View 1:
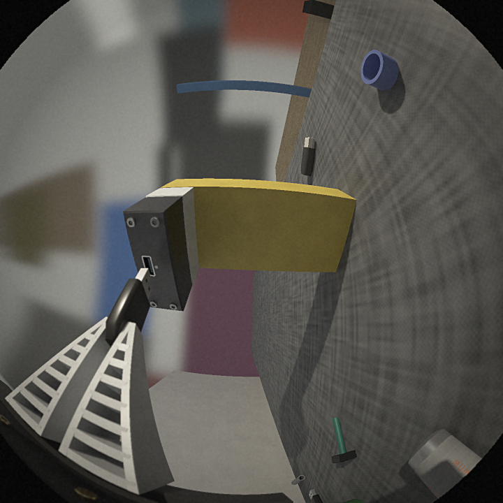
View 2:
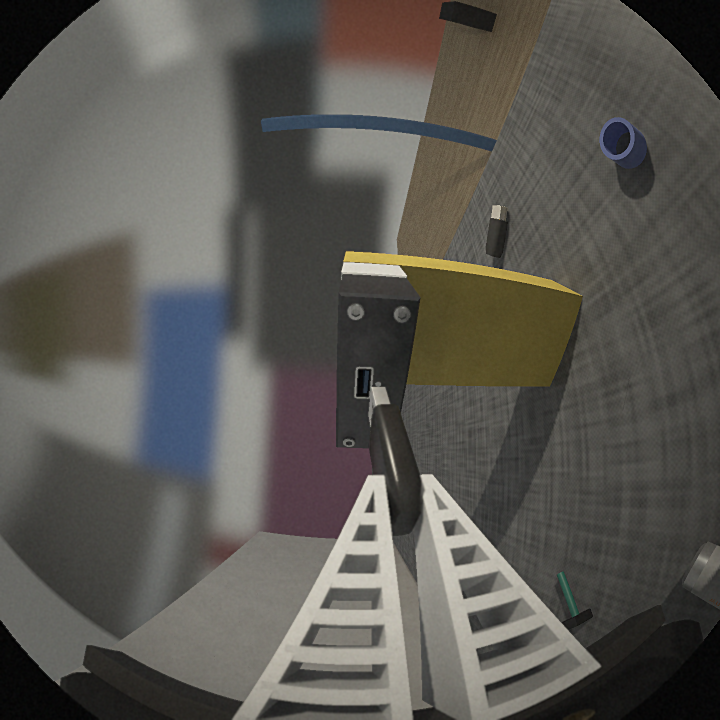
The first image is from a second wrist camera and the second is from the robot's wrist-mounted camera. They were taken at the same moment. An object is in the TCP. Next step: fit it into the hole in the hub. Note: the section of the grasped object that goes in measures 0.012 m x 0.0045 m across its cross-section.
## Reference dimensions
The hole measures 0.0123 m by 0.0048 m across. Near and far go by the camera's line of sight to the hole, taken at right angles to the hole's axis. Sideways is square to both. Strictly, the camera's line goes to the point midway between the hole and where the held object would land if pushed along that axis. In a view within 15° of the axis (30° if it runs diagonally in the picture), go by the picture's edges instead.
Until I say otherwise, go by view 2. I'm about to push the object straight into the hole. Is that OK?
Not yet. Swing the object's rear end 5.0 degrees left, pivoting on its leading end. Shift the object 4 mm left. Then slide it straight in.

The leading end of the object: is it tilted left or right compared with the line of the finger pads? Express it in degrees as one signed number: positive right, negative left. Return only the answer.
-5.1
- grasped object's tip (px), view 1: (147, 277)
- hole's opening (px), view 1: (148, 266)
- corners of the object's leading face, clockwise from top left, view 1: (140, 267), (148, 268), (153, 286), (146, 286)
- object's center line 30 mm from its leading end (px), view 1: (126, 322)
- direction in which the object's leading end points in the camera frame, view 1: [-0.10, -0.51, 0.85]
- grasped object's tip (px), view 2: (376, 401)
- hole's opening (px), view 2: (363, 383)
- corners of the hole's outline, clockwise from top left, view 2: (357, 368), (371, 368), (369, 397), (356, 396)
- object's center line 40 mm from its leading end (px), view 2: (402, 512)
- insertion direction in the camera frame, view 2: [-0.01, -0.50, 0.86]
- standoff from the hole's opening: 10 mm
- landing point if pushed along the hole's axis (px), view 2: (374, 383)
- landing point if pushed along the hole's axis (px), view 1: (154, 266)
